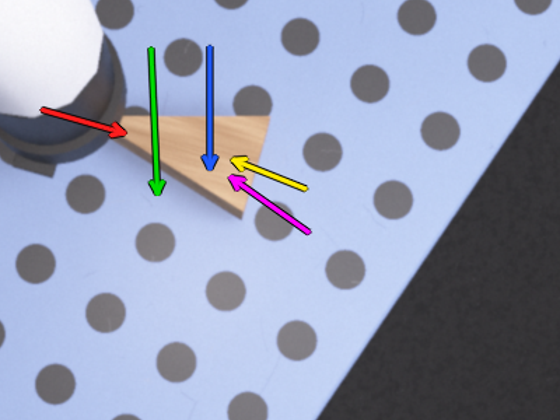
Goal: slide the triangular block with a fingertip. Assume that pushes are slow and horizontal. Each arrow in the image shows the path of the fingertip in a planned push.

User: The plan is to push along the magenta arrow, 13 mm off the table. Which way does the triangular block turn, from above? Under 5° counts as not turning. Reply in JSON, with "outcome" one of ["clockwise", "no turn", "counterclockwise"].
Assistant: {"outcome": "no turn"}
